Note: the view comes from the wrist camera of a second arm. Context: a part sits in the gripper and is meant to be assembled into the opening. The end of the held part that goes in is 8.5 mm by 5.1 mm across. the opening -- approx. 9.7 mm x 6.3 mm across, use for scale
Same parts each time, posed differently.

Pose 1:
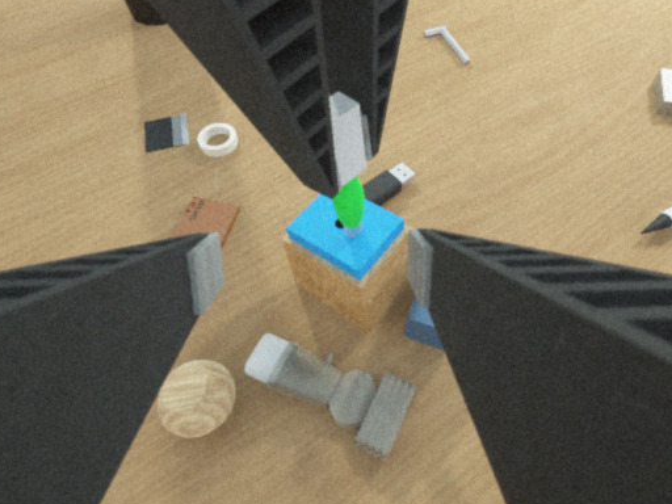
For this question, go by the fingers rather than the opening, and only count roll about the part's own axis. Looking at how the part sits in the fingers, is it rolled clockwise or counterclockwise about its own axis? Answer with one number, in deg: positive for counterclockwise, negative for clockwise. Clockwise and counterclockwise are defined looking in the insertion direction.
-10
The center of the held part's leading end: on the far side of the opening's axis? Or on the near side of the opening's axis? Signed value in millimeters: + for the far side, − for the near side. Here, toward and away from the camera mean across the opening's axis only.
-7.8
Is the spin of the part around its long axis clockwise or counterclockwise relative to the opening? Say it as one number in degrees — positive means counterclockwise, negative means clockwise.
-10
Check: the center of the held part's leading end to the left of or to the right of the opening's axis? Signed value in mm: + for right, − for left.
3.1

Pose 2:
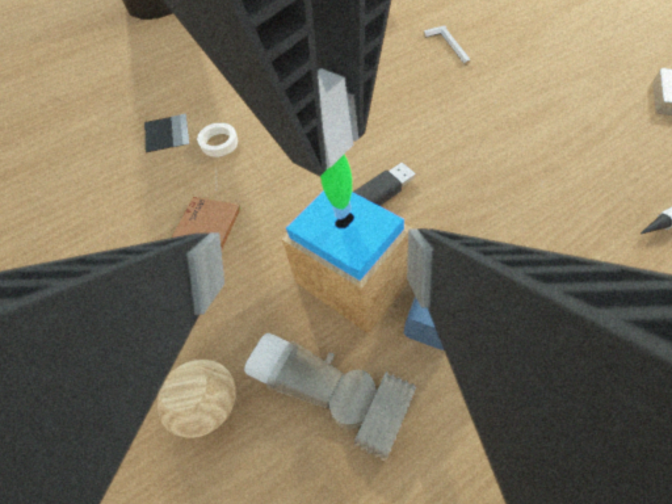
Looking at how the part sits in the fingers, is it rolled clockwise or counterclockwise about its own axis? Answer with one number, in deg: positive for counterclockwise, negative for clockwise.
0
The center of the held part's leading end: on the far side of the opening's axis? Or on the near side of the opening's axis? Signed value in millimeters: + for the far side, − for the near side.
0.0
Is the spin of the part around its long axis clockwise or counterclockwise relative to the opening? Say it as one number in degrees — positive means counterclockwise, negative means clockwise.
0
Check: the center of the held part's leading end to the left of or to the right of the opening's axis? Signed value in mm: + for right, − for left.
0.0

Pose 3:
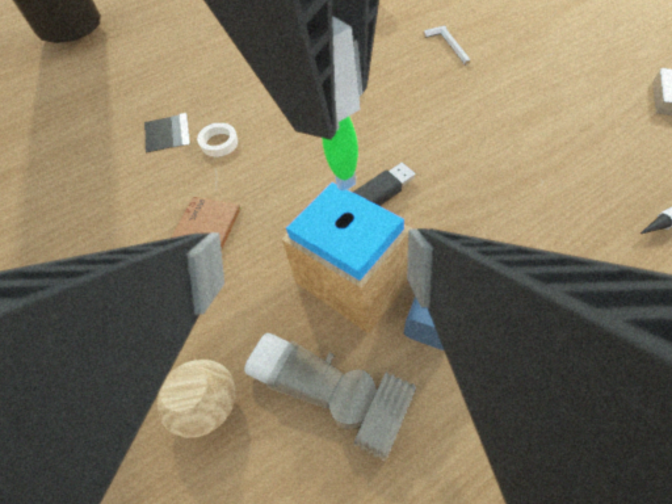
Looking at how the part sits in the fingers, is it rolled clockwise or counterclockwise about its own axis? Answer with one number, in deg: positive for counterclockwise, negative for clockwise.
-28
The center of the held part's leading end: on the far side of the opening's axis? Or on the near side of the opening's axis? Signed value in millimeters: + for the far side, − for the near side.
0.1
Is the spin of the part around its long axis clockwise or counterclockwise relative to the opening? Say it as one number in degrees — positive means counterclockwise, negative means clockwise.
-15
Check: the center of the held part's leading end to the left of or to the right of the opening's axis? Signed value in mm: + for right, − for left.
3.6

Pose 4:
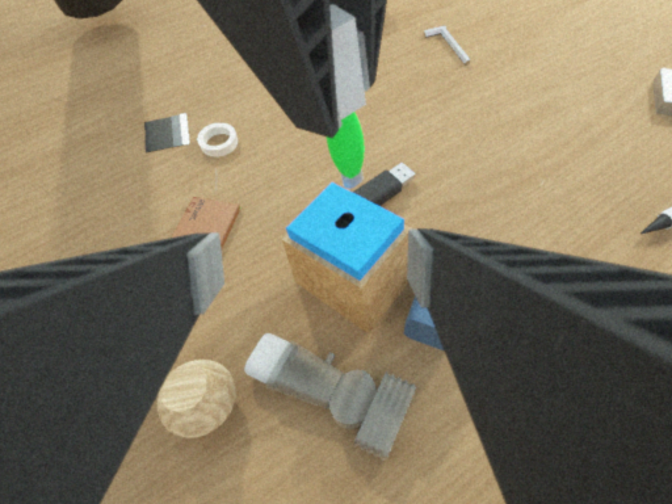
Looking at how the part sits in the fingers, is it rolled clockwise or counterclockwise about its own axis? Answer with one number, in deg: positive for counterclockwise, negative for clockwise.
-24
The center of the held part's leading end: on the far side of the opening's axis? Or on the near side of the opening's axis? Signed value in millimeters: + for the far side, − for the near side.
-4.9
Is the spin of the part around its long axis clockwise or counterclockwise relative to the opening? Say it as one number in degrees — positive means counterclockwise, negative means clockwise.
-15
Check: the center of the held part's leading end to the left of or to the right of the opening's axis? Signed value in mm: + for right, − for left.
6.2

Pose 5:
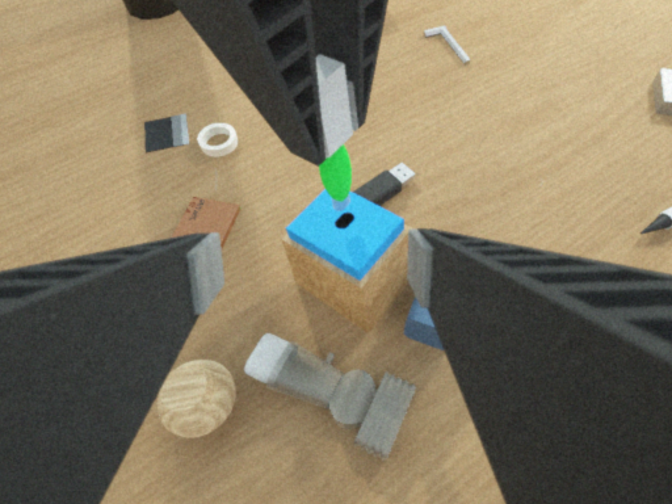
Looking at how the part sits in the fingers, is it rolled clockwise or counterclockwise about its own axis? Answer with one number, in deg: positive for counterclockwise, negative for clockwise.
0
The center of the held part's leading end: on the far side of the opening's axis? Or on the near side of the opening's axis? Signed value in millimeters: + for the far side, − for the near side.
0.1
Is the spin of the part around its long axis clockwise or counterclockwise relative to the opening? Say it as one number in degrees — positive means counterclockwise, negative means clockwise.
0
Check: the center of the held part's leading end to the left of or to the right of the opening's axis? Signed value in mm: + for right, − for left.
0.2

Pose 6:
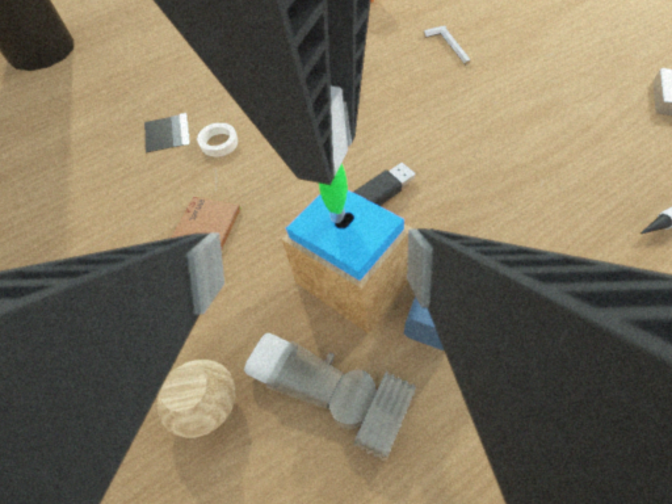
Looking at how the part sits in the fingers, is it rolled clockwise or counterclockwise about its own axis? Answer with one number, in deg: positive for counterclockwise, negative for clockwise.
0
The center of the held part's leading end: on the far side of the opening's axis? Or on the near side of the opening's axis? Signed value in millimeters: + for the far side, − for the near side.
3.0
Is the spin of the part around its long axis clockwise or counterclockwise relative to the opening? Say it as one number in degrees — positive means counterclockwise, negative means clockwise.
18
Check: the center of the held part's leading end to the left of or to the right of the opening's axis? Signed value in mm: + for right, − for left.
-2.5

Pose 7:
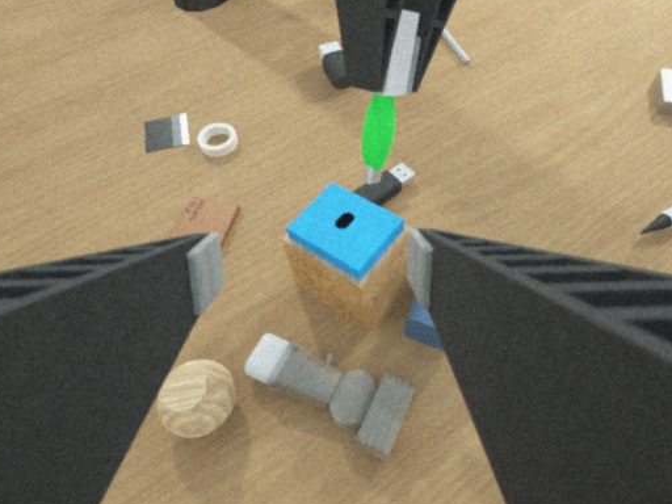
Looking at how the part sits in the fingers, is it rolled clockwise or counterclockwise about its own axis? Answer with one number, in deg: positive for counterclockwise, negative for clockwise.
0
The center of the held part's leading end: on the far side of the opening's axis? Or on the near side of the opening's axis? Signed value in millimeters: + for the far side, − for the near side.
3.6
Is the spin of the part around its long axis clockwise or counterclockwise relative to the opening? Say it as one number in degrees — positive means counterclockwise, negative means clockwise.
-4
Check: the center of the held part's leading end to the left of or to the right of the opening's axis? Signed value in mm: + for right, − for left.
13.5

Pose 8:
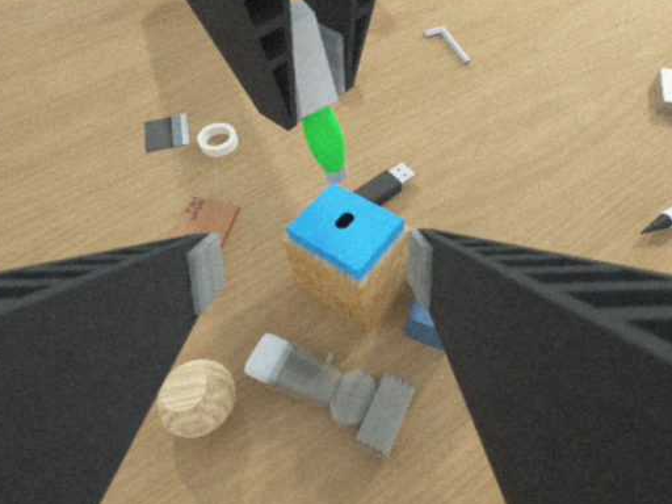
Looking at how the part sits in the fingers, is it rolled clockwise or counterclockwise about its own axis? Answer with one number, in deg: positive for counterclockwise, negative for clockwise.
-23
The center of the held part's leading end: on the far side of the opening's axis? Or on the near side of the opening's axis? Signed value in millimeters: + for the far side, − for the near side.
-2.1
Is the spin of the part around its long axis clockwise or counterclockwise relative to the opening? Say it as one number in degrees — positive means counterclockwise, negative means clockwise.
-26
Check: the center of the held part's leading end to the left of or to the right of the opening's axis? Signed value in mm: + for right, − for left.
0.5
